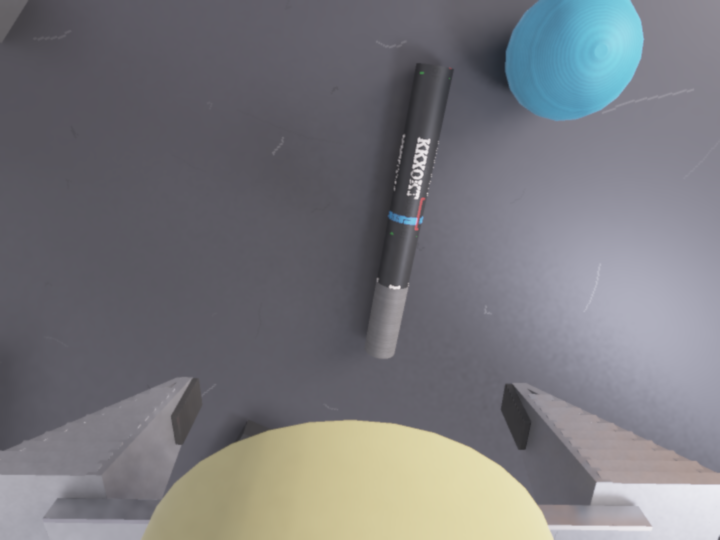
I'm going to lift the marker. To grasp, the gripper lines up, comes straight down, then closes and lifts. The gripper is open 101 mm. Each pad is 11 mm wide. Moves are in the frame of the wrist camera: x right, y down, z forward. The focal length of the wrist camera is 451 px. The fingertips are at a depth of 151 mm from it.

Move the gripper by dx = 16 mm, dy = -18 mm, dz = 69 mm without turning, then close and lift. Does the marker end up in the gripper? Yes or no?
No
